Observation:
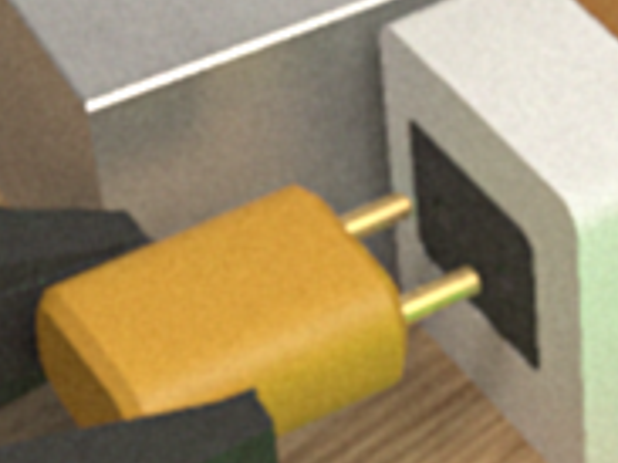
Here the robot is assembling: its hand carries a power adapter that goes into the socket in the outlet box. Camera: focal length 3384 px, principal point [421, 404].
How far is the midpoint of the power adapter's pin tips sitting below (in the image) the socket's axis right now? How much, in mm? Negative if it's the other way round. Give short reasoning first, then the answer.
Leading end at [439, 240], socket at [473, 245]
Gap along the axis ≈ 6.4 mm
Pushed straight in, it lands at [475, 224]
Its miss has a component of 18.2 px up in the image
Scale that way ≈ 6.55 px/mm
Offset = 18.2 / 6.55 = 2.8 mm
Answer: -2.8
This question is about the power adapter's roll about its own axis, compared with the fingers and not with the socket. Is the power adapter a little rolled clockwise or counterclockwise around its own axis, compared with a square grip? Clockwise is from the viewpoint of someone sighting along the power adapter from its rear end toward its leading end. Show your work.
Across its leading end, its midline runs from [399, 195] to [481, 287]
Square in the fingers, that would run from [399, 199] to [481, 283]
So it's rolled about 4° clockwise
Answer: Clockwise
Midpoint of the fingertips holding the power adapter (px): [209, 353]
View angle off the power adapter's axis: 67°
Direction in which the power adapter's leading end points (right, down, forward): [0.85, -0.39, 0.36]
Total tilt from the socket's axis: 2°
